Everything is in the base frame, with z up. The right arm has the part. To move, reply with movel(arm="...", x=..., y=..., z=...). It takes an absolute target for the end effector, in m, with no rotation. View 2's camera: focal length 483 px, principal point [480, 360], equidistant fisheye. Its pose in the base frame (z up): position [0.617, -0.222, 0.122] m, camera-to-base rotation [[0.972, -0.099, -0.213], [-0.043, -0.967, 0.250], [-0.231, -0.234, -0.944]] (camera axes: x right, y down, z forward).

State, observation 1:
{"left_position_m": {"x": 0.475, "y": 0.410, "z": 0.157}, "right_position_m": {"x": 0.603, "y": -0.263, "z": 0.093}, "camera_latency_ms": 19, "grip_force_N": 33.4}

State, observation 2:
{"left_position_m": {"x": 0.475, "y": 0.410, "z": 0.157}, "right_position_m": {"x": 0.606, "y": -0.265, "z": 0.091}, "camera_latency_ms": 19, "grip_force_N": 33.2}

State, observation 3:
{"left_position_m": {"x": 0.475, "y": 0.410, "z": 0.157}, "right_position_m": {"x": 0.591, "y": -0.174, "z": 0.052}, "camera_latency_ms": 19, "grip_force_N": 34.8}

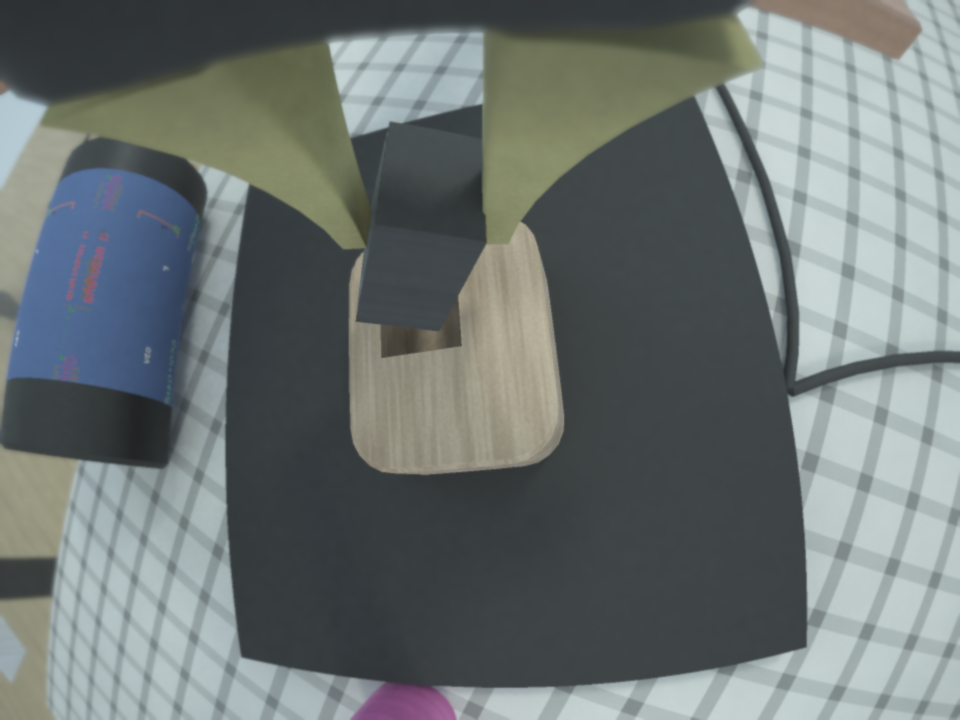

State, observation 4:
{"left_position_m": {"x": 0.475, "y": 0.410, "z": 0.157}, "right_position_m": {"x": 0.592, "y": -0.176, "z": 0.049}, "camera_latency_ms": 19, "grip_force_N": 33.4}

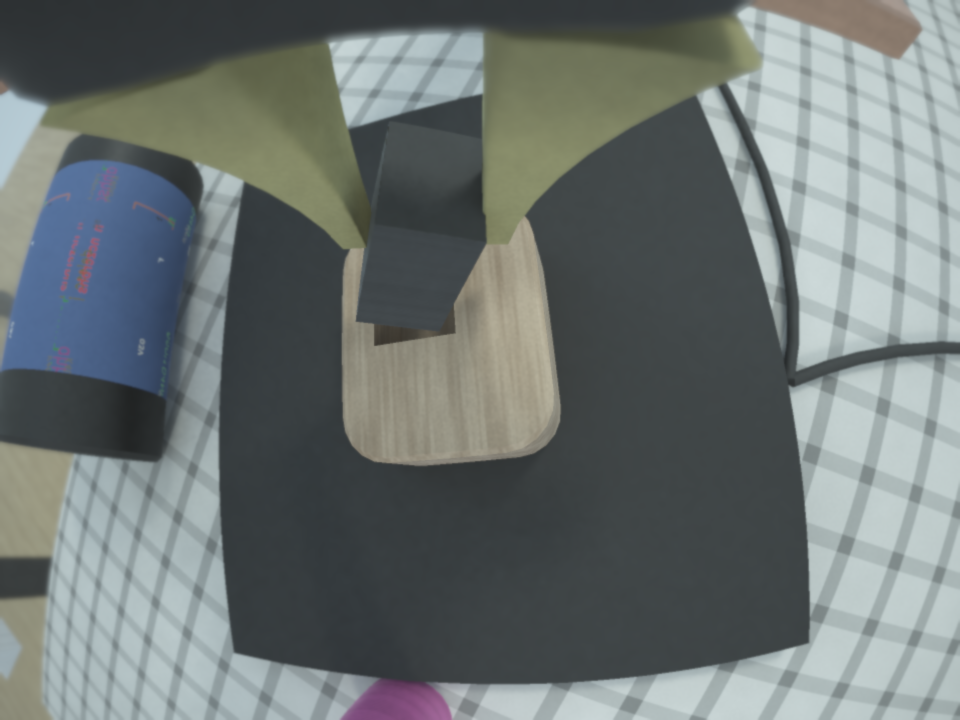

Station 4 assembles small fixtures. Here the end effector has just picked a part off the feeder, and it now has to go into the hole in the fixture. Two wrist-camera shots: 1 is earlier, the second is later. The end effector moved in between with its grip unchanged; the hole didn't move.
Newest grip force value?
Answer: 33.4 N

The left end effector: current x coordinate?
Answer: 0.475 m

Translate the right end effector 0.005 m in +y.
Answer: movel(arm="right", x=0.592, y=-0.171, z=0.049)
